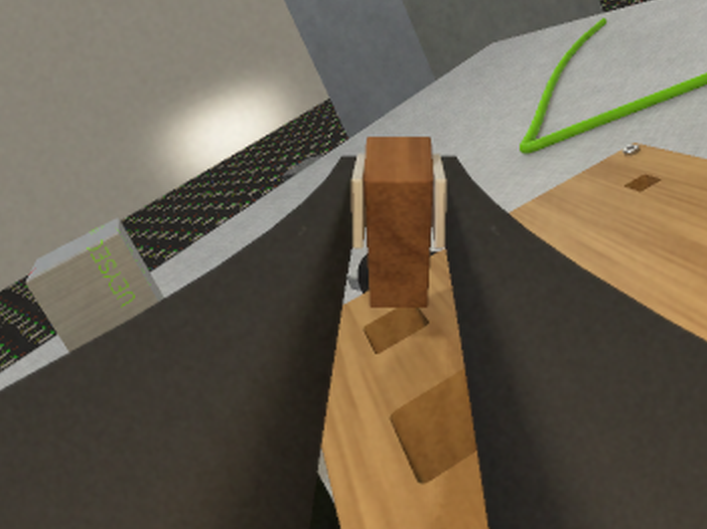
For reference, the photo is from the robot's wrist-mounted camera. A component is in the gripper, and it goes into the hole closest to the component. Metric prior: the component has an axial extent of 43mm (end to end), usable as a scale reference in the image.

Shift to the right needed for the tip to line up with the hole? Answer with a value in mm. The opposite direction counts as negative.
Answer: -5.3
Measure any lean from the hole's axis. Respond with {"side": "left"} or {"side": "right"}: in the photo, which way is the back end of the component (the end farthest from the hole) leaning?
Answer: {"side": "right"}
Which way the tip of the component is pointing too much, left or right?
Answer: It points too much to the left.
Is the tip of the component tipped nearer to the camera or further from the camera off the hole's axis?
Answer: further
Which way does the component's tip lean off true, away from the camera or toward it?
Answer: Away
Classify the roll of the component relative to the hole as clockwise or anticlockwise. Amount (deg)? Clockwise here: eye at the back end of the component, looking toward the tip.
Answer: clockwise, 22°
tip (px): [398, 284]
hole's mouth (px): [395, 325]
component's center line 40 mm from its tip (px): [398, 168]
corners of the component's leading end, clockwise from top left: [371, 262], [425, 262], [427, 308], [369, 308]
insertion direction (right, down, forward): [0.39, 0.89, 0.21]
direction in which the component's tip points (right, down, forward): [0.00, 0.80, 0.61]
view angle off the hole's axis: 60°
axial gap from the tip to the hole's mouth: 9.6 mm
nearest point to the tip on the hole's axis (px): [380, 294]
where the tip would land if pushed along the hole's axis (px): [413, 315]
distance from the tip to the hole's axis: 5.3 mm
